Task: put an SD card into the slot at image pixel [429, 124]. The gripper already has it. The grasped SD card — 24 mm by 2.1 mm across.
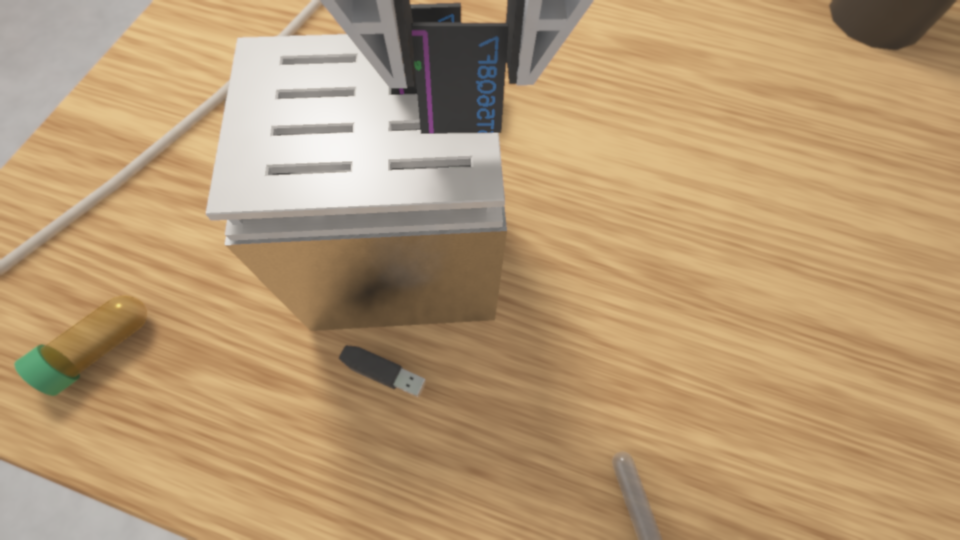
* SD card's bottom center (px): [461, 131]
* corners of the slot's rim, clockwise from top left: [390, 122], [468, 119], [468, 126], [390, 129]
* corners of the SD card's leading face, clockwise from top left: [420, 130], [500, 129], [501, 133], [420, 134]
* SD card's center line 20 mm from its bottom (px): [460, 69]
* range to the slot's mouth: 16.7 cm
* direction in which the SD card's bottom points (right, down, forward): [-0.03, 0.61, 0.79]
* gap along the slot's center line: 7.8 mm
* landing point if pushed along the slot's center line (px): [461, 148]
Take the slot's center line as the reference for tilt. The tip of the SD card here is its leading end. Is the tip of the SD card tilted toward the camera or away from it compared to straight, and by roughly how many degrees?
Toward the camera, 14°
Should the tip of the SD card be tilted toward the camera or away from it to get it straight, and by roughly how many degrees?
Away from the camera, 14°
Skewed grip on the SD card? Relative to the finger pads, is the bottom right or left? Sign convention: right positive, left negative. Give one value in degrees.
-1
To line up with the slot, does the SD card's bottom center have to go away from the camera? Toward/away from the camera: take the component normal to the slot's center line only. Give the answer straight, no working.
yes
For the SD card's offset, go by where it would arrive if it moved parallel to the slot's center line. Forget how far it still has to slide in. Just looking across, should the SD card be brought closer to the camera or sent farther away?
farther away
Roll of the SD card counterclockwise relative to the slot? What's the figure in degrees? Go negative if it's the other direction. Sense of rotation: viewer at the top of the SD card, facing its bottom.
-1
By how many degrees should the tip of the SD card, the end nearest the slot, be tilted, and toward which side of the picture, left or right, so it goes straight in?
2° to the right
